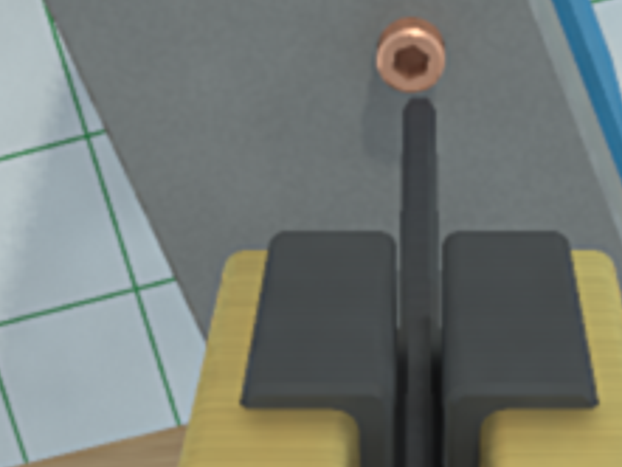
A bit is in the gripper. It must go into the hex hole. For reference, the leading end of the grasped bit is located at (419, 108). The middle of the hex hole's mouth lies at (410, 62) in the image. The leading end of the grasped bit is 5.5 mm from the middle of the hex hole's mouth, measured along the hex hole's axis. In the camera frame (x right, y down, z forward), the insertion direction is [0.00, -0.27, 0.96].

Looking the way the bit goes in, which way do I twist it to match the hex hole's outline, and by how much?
Counterclockwise, 21°

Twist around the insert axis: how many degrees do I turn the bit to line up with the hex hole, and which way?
21°, counterclockwise

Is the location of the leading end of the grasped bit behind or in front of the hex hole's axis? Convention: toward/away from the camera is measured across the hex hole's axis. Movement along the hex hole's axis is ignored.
Behind

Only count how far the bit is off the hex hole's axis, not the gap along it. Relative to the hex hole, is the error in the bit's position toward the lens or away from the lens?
Away from the lens

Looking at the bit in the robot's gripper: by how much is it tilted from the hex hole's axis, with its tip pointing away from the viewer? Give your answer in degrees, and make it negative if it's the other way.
0

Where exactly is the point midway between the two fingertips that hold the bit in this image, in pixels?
(419, 367)

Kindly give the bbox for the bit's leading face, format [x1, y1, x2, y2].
[403, 95, 434, 122]

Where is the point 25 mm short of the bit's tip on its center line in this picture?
(419, 223)

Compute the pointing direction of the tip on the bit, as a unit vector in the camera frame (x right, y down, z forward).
[0.00, -0.27, 0.96]

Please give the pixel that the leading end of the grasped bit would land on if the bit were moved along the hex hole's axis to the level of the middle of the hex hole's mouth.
(419, 88)

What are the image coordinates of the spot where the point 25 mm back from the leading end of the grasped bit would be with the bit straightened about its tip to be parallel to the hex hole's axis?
(419, 223)
